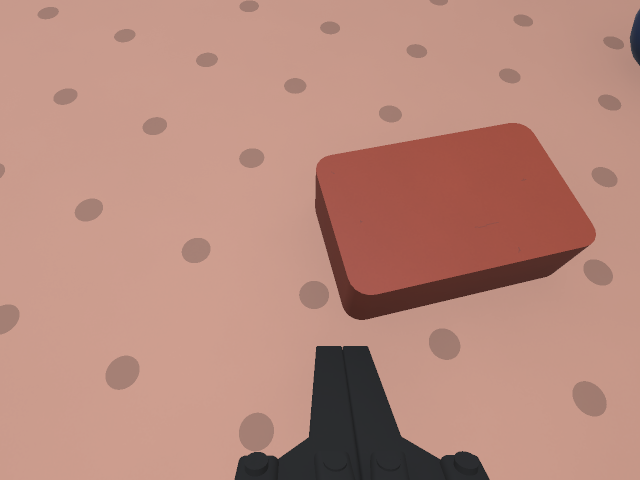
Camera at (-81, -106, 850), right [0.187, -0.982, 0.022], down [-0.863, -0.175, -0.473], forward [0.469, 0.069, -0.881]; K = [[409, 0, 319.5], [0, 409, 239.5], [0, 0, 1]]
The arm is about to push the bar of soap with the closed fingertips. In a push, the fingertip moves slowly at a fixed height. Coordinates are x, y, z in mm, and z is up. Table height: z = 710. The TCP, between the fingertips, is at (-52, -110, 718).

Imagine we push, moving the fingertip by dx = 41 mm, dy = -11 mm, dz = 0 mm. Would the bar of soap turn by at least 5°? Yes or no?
Yes

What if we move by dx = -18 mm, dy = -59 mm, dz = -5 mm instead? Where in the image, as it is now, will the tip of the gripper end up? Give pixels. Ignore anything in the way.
(525, 465)

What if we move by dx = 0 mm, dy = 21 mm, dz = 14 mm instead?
(274, 336)
